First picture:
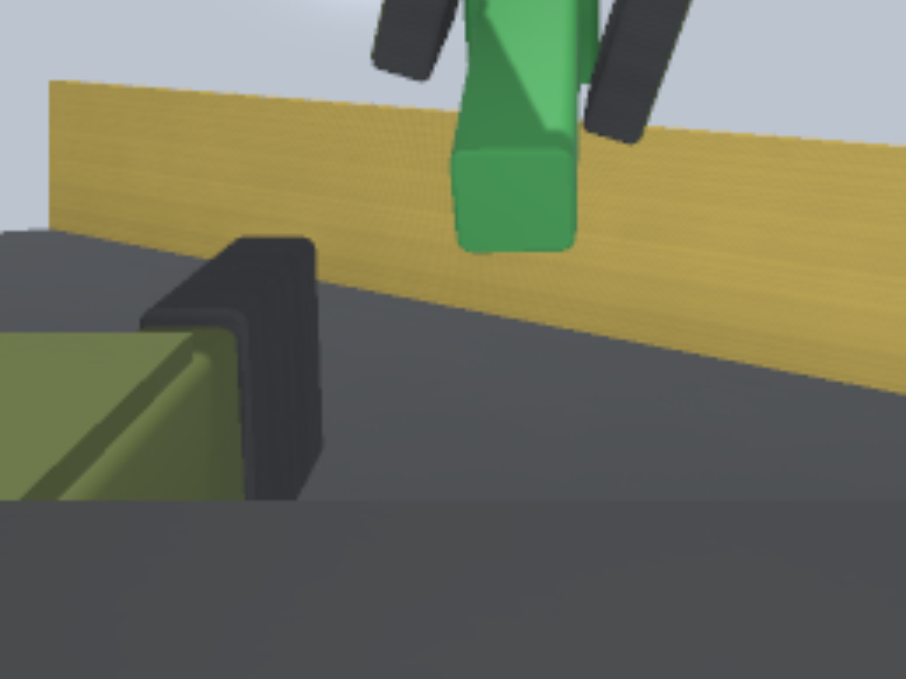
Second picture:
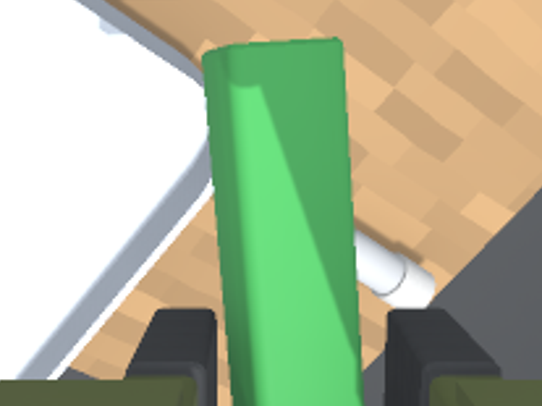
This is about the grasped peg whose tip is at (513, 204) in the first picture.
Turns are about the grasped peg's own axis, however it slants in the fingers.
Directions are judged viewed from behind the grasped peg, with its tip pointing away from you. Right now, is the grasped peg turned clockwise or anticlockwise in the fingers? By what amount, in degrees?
18° clockwise
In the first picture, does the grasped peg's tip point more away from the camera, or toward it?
toward
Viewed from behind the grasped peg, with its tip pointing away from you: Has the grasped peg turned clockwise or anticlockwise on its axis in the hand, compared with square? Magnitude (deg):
18° clockwise
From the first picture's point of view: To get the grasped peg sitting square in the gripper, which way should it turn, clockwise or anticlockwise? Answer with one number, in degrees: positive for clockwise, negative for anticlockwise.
18
